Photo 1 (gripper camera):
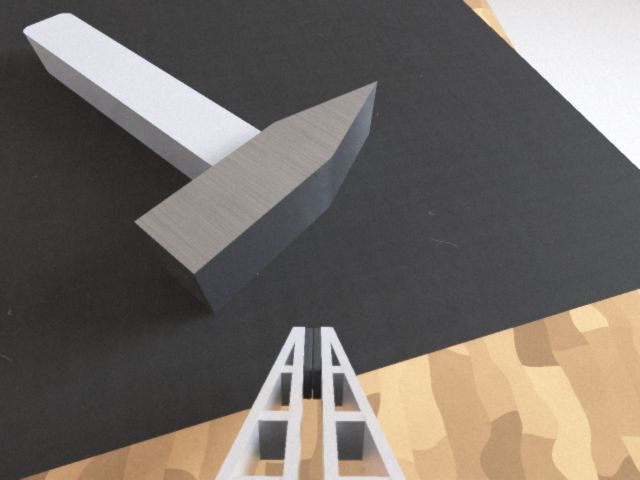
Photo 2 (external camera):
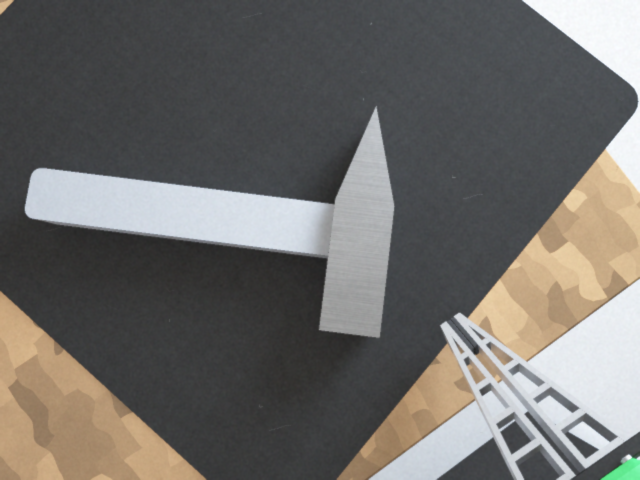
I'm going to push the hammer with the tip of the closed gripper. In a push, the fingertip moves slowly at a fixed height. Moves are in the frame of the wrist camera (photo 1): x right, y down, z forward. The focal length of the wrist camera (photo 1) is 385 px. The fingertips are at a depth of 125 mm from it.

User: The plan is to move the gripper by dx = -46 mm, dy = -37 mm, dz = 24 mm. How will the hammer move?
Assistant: It slides, and turns clockwise by about 25° (seen from above).

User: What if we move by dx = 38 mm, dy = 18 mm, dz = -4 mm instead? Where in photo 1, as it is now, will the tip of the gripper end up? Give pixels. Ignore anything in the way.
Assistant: (434, 401)
